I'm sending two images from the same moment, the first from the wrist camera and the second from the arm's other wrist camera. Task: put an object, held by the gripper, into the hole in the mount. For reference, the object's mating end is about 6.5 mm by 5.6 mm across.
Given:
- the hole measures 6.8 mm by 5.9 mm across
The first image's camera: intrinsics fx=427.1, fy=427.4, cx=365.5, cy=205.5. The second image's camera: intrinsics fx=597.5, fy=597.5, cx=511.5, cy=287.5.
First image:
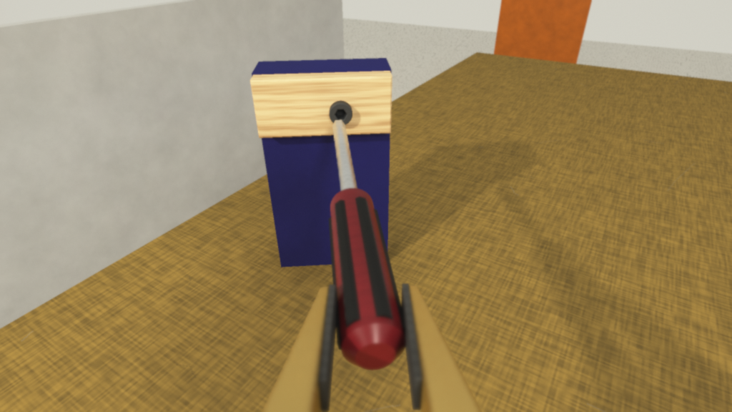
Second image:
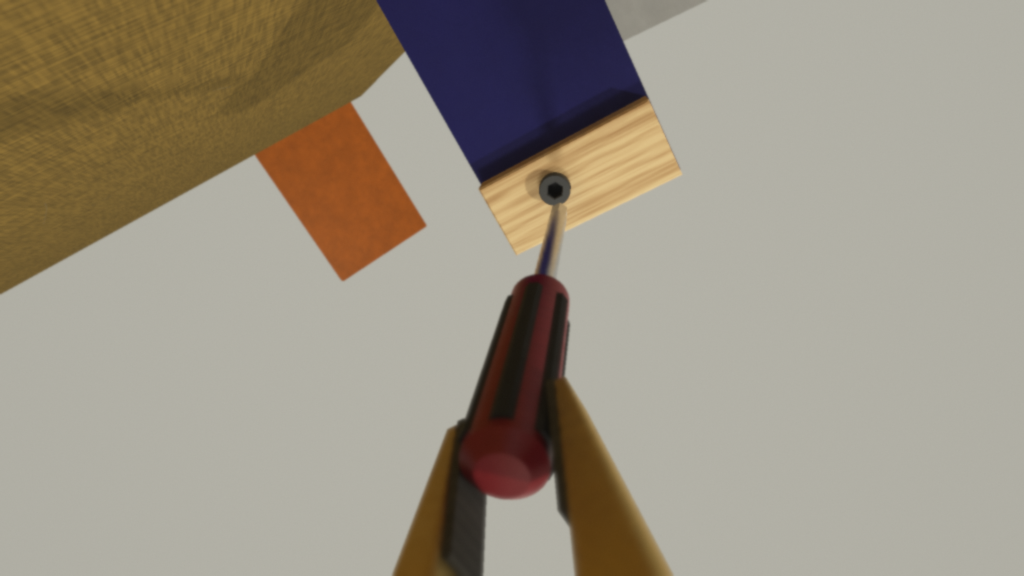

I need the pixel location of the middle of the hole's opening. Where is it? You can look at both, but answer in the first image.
(340, 114)
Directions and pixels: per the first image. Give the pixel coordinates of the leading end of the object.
(338, 124)
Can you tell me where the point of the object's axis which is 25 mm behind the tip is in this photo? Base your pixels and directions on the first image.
(341, 144)
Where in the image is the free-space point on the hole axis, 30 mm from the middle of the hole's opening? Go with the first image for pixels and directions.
(341, 135)
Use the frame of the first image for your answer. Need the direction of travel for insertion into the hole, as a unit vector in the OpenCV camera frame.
[-0.07, -0.53, 0.84]
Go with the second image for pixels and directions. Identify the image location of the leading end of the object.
(559, 210)
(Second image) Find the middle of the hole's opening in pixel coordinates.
(554, 190)
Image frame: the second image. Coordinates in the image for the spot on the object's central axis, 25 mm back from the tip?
(554, 232)
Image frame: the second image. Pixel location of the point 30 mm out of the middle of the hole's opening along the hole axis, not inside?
(552, 210)
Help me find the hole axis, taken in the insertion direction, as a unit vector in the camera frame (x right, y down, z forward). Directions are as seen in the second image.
[0.10, -0.40, 0.91]
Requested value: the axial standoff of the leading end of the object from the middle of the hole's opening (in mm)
23
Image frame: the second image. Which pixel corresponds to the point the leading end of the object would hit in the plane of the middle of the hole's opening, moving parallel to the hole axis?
(560, 195)
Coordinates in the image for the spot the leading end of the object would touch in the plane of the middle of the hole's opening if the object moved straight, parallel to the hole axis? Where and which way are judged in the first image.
(338, 109)
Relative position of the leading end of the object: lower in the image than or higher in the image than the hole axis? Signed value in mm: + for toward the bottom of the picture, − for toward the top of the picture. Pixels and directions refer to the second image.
2
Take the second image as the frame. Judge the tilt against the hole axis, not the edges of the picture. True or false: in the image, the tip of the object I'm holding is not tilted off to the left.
True
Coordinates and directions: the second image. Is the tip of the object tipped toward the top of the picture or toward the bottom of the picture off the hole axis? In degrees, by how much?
1° up
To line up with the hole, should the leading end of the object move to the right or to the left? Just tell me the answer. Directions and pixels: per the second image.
left
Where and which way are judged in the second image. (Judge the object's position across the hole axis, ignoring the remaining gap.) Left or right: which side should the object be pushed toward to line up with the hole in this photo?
left
